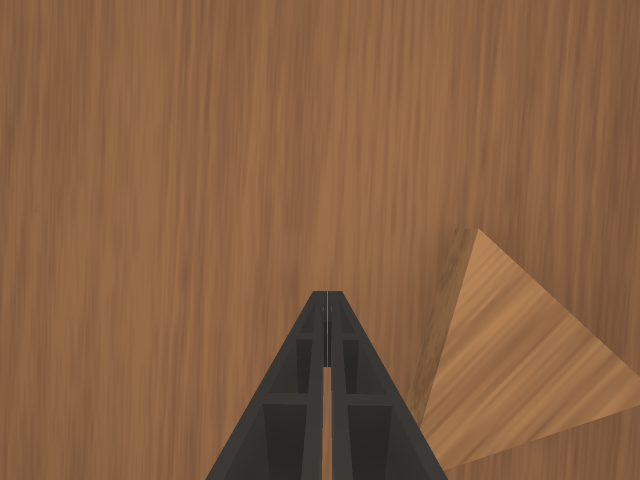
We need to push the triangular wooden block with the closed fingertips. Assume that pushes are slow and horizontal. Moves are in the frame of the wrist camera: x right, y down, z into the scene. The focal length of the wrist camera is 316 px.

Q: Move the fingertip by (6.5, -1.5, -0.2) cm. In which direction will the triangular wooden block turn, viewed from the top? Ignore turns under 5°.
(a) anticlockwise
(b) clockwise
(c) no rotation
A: b

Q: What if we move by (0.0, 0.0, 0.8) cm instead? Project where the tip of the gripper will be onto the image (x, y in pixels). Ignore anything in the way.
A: (326, 308)

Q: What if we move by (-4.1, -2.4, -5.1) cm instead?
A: (65, 229)
